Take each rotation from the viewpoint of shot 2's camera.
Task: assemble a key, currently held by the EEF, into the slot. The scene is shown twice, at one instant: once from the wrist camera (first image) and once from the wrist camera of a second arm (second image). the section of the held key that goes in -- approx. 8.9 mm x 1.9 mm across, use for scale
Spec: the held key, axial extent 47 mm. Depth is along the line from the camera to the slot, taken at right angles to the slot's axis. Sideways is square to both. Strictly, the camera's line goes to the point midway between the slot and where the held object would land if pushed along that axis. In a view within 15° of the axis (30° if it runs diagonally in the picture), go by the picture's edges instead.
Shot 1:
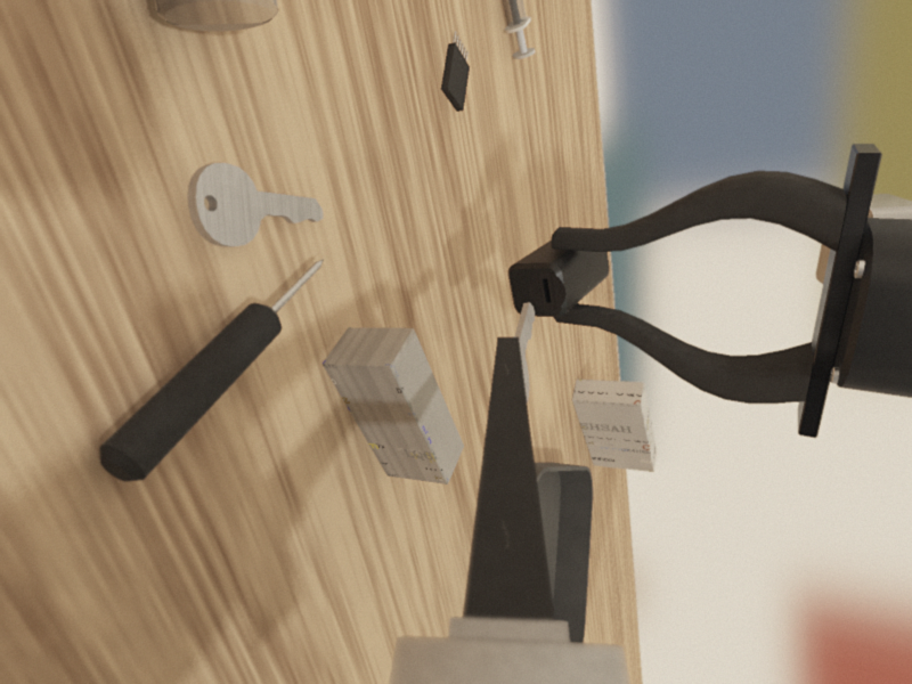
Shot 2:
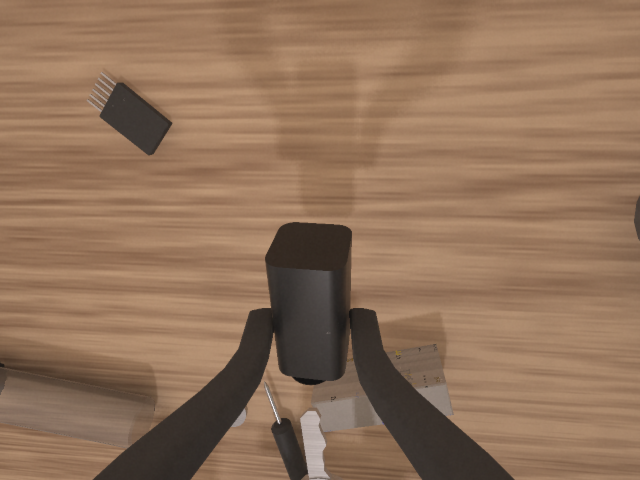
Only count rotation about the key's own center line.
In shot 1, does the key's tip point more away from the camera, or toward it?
Away
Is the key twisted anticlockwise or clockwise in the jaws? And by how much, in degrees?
14° clockwise
